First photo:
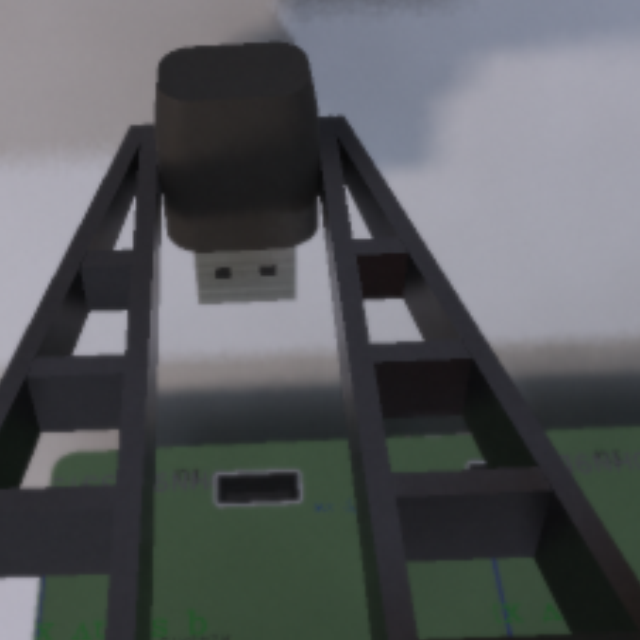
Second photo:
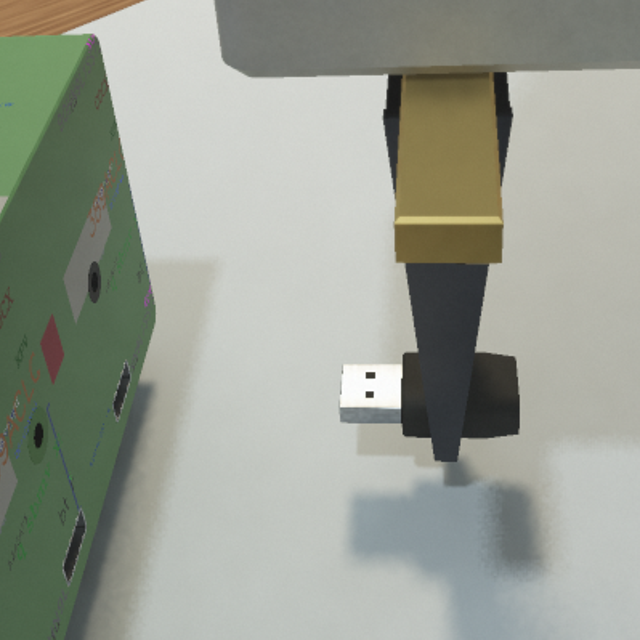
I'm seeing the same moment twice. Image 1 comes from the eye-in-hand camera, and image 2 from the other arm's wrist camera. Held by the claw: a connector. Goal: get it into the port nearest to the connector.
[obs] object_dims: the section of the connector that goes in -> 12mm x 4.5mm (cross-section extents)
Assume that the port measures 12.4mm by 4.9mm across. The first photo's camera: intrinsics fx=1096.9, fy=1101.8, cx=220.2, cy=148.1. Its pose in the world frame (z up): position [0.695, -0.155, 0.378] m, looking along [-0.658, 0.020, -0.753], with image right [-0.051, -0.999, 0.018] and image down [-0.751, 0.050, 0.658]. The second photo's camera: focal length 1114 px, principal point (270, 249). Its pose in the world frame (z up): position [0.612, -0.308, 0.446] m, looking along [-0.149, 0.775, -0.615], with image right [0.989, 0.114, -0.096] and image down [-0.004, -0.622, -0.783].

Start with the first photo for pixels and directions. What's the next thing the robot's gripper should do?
It's lined up and straight, so slide it straight in.
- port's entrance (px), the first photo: (258, 487)
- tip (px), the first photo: (246, 289)
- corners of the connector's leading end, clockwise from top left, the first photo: (198, 278), (294, 273), (296, 301), (198, 306)
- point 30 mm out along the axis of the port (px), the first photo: (251, 362)
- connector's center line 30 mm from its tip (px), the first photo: (235, 99)
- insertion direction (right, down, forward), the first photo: [0.05, 0.75, 0.66]
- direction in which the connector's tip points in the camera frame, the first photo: [0.06, 0.75, 0.66]
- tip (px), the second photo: (341, 393)
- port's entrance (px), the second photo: (121, 390)
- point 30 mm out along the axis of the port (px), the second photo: (268, 392)
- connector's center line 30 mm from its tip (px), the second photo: (496, 394)
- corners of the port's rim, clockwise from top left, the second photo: (126, 360), (130, 377), (117, 421), (112, 404)
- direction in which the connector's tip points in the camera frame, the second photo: [-0.99, 0.01, 0.14]
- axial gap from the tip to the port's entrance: 44.6 mm
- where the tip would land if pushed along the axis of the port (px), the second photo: (121, 389)
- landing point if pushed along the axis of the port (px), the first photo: (257, 488)
